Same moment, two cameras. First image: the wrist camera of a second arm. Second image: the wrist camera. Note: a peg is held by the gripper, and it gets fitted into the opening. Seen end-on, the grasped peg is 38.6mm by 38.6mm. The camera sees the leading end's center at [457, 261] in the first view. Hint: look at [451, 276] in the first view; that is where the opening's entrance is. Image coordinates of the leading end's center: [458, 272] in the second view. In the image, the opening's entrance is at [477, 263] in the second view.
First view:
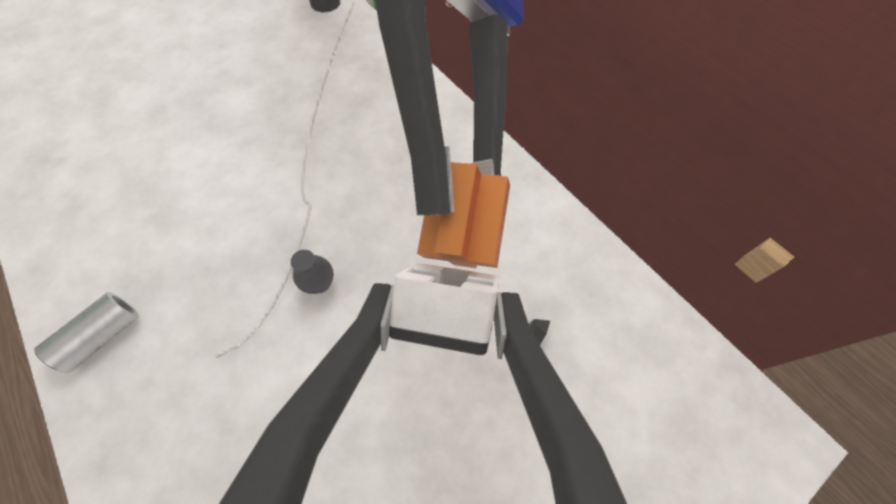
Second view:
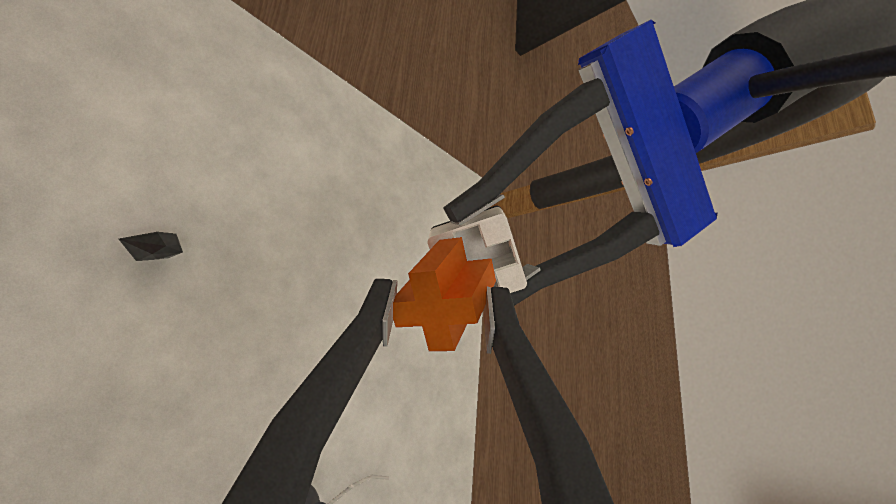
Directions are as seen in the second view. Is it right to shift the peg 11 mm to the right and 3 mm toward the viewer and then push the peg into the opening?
No. Tilt the peg's tail end 16° to the right and 4° toward the viewer, pivoting on its leading end. Roll it 7° anticlockwise, as seen from its tail end. Then make that move, and guide it straight in.

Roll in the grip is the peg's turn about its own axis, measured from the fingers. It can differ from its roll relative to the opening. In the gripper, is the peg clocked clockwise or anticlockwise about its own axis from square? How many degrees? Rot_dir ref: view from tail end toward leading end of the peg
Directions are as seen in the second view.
anticlockwise, 17°
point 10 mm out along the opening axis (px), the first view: [454, 255]
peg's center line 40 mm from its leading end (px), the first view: [470, 183]
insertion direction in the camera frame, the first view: [-0.13, 0.98, 0.13]
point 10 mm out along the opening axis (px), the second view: [478, 269]
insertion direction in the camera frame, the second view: [0.01, -0.27, 0.96]
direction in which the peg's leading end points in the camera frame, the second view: [0.27, -0.35, 0.90]
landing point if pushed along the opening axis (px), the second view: [458, 269]
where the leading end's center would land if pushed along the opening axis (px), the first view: [455, 272]

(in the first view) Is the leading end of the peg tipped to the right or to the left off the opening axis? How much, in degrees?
left, 2°

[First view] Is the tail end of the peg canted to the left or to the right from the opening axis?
right
